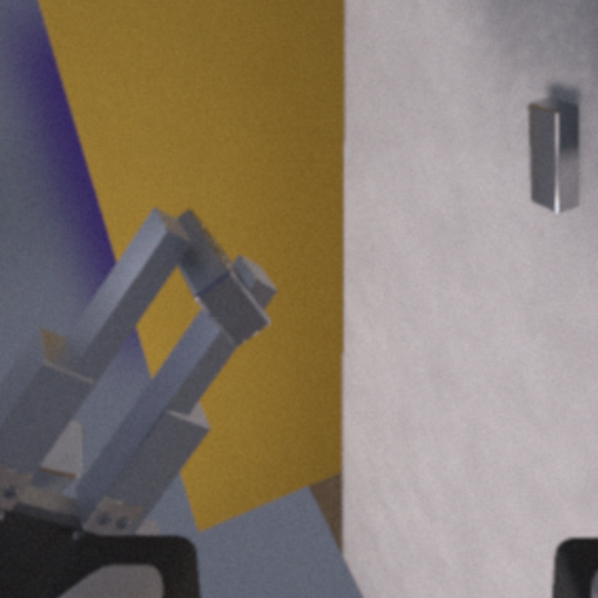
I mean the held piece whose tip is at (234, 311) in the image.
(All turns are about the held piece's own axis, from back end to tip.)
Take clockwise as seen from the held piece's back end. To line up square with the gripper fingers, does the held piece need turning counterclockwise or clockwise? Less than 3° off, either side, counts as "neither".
Clockwise
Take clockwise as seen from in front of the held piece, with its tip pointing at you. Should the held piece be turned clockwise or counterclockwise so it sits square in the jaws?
Counterclockwise
